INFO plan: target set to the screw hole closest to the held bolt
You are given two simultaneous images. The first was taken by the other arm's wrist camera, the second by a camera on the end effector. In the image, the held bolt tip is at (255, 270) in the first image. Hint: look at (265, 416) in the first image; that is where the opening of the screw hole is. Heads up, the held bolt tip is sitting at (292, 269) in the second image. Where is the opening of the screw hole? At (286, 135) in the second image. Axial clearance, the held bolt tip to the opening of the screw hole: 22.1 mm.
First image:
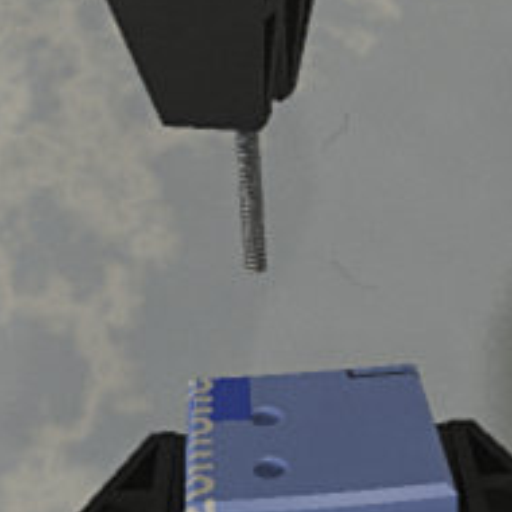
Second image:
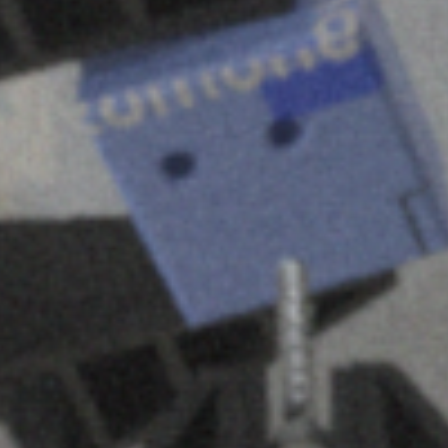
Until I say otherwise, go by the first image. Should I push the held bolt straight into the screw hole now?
Yes. It's lined up and straight, so slide it straight in.
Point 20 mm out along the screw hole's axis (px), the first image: (256, 285)
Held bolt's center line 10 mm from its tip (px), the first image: (251, 197)
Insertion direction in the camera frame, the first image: [0.04, 0.98, 0.21]
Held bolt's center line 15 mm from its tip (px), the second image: (297, 376)
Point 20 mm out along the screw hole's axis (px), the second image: (292, 256)
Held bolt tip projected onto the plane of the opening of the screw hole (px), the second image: (286, 135)
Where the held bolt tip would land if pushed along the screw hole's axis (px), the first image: (265, 416)
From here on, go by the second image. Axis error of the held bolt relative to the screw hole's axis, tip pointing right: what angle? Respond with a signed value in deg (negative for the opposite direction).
0
